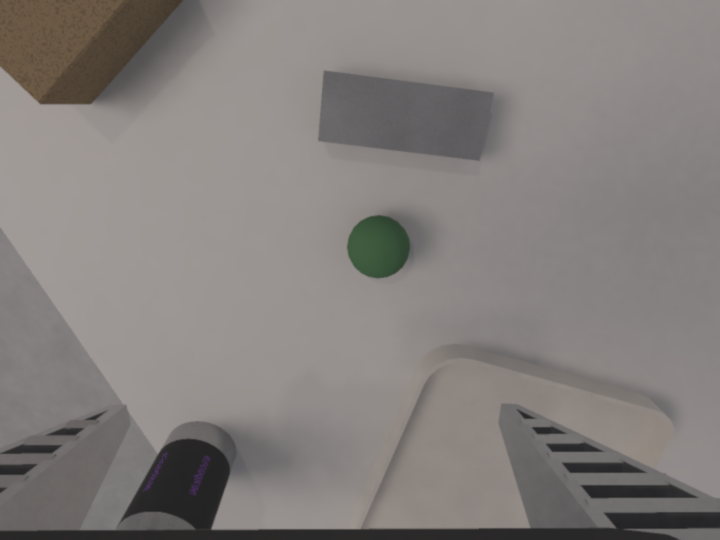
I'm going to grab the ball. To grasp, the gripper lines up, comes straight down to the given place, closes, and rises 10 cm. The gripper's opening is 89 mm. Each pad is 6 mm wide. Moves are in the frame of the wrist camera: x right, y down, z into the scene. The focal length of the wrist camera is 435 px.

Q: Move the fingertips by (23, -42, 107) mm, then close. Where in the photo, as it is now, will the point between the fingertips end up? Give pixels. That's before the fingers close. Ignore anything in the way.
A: (384, 254)

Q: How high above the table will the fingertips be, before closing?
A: 17 mm

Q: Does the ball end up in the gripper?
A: Yes.

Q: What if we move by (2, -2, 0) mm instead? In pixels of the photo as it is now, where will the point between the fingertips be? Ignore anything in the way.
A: (321, 404)

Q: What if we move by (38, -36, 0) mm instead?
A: (475, 263)
